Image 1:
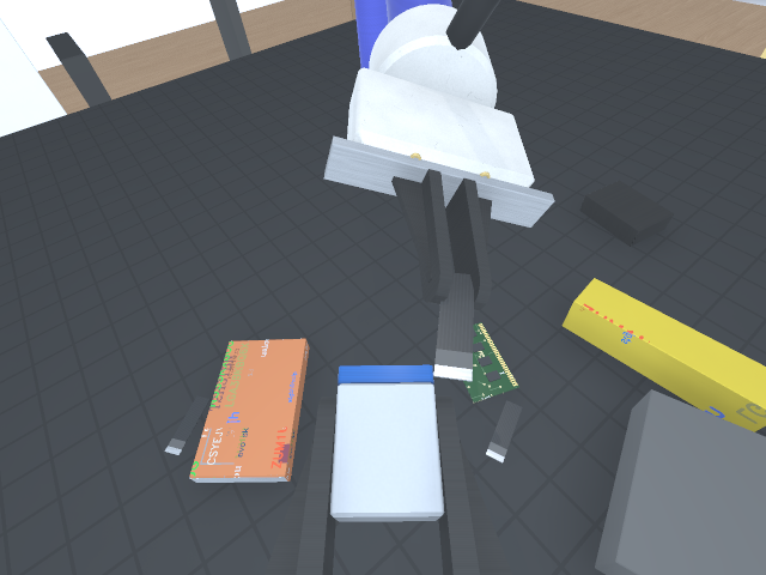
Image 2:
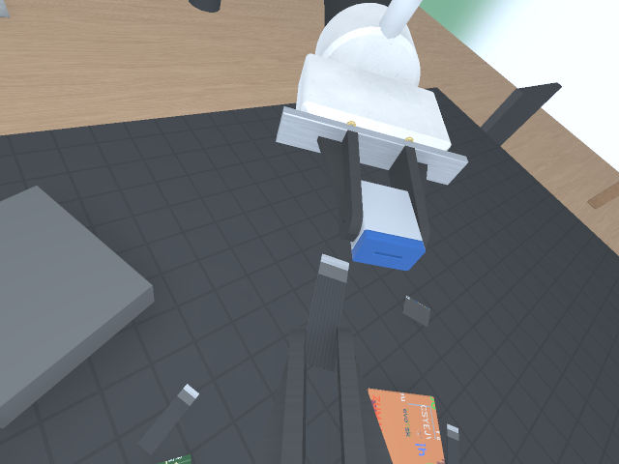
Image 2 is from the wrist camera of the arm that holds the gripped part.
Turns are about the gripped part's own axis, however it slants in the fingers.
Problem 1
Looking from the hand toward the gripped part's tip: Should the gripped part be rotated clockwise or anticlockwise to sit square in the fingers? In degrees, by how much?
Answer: Anticlockwise, 19 degrees

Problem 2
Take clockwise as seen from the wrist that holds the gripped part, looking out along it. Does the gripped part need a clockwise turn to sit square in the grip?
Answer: No

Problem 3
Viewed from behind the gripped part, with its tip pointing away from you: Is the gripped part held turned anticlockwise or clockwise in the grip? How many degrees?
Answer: Clockwise, 19 degrees
